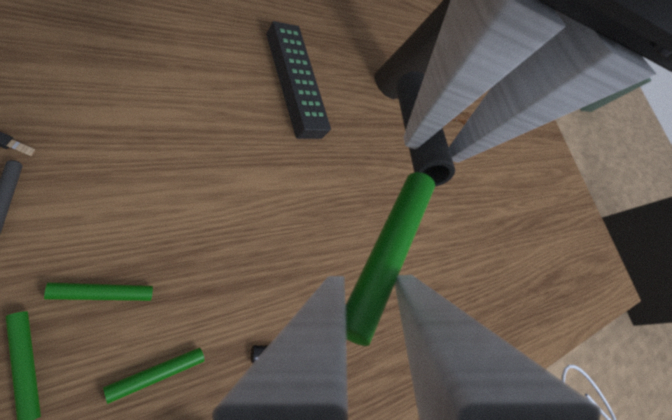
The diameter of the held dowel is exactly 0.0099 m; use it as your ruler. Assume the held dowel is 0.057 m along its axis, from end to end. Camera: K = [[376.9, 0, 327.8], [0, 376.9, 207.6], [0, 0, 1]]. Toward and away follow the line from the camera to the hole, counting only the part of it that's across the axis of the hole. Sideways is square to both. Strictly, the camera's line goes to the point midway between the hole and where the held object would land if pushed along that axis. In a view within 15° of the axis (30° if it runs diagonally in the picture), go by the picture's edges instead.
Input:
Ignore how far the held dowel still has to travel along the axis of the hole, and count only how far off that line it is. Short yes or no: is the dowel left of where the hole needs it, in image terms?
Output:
Yes

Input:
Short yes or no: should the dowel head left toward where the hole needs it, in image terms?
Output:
No

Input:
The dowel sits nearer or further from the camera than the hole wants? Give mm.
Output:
Nearer, 5 mm.

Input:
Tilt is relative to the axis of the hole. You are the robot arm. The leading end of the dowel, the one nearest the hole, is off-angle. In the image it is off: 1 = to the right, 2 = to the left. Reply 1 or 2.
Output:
1
